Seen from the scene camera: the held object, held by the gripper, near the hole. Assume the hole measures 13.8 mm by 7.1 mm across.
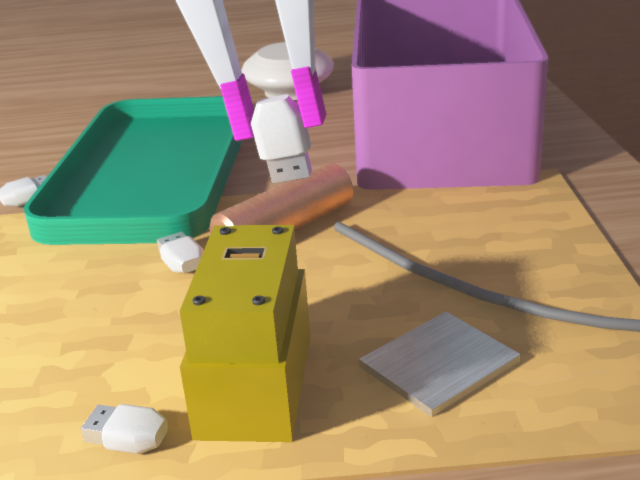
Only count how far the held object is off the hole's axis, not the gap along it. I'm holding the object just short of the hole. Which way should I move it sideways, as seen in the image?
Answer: Left.

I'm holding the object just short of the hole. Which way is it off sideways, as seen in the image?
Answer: Right.

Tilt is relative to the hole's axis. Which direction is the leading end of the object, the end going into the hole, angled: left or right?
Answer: right

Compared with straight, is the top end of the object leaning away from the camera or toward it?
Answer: Away

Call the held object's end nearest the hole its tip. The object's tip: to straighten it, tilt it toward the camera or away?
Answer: Away, by 6°.

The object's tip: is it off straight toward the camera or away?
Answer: Toward, by 6°.

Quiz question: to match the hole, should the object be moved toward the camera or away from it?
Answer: Away from it

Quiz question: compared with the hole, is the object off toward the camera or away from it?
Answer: Toward it

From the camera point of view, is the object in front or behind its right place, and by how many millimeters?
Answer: In front, 5.8 mm
